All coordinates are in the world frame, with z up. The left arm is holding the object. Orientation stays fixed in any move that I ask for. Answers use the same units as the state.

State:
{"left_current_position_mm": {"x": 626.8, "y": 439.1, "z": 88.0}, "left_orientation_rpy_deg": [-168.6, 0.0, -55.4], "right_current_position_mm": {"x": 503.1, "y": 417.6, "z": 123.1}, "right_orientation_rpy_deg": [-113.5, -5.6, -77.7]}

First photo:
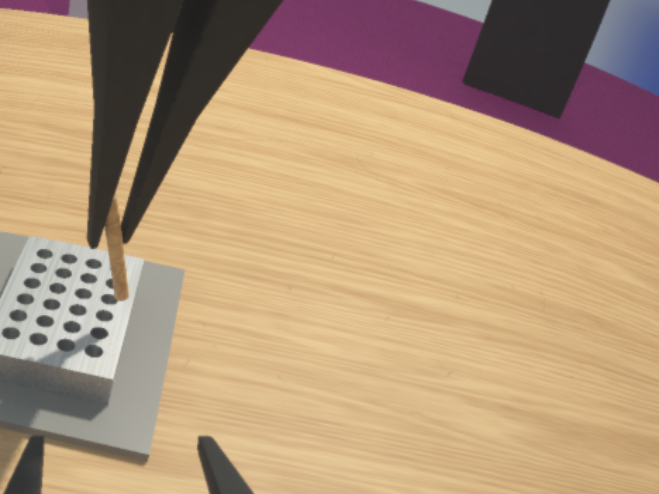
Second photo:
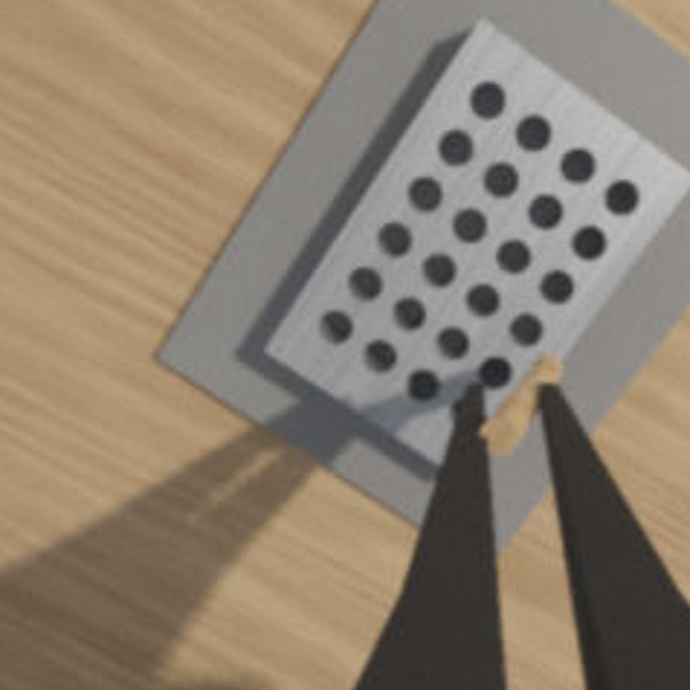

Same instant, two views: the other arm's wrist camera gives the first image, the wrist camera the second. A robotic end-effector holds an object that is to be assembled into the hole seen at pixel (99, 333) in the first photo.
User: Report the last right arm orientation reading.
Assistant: [-113.5, -5.6, -77.7]

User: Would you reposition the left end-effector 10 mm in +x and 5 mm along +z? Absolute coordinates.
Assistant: {"x": 636.8, "y": 439.1, "z": 93.0}

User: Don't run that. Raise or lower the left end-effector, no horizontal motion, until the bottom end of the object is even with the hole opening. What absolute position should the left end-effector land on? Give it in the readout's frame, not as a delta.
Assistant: {"x": 626.8, "y": 439.1, "z": 74.4}
